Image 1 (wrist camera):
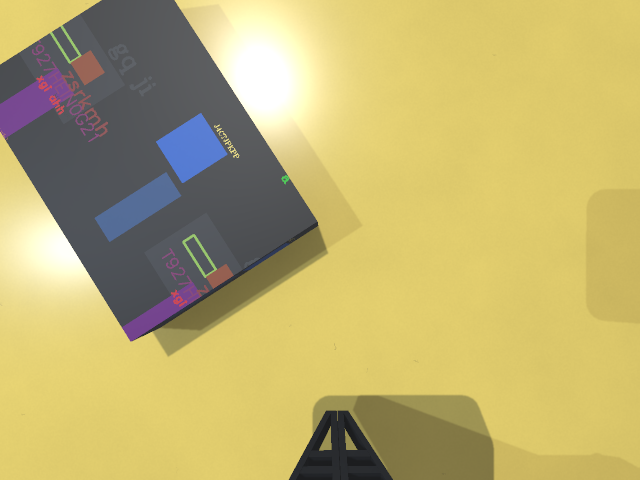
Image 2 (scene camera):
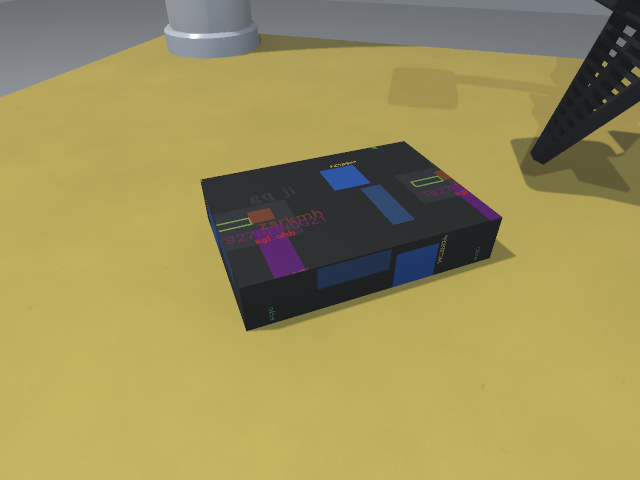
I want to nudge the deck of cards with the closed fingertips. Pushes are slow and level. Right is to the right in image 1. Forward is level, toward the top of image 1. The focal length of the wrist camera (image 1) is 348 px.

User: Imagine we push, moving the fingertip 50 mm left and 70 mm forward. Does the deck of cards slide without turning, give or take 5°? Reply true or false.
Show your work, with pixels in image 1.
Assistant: The push goes from (336, 417) to (189, 206).
In image 1, it goes mostly up.
The center of mass is at (156, 159). Projected to the push's height, it's at (152, 157).
The push's line passes through the center of mass.
Pushing up, through the center of mass, slides it with almost no turn.
Answer: true

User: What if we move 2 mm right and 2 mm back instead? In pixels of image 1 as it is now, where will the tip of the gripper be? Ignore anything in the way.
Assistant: (343, 421)
